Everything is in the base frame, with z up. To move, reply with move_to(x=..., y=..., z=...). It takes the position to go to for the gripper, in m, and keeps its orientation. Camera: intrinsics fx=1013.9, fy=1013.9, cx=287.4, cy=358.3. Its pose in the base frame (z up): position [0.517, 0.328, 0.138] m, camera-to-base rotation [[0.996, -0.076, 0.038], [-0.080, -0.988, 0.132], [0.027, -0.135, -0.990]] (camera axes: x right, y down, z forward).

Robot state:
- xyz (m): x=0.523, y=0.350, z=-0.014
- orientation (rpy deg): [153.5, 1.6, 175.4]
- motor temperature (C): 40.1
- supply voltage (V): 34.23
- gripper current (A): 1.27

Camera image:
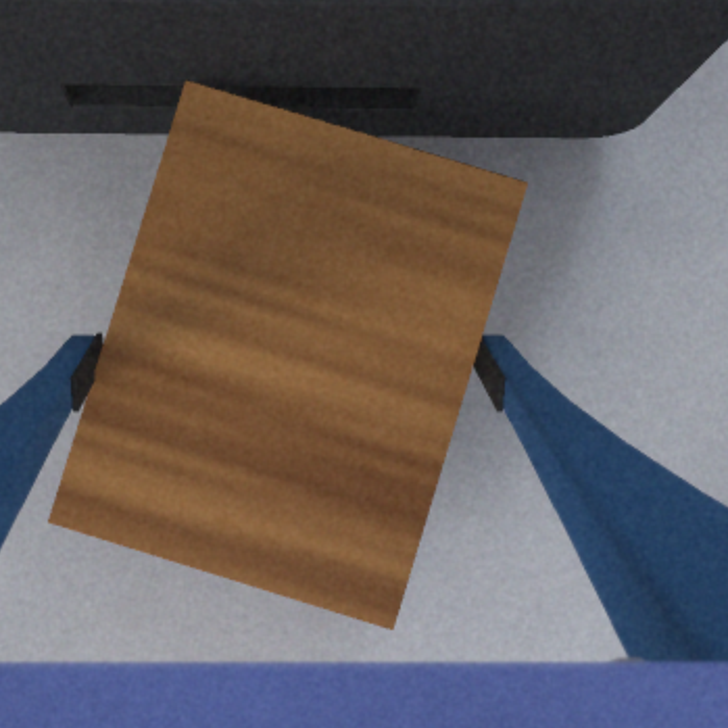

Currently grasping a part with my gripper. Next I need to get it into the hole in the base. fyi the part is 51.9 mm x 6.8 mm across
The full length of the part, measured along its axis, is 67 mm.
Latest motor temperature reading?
40.1 C
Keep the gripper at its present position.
move_to(x=0.523, y=0.350, z=-0.014)
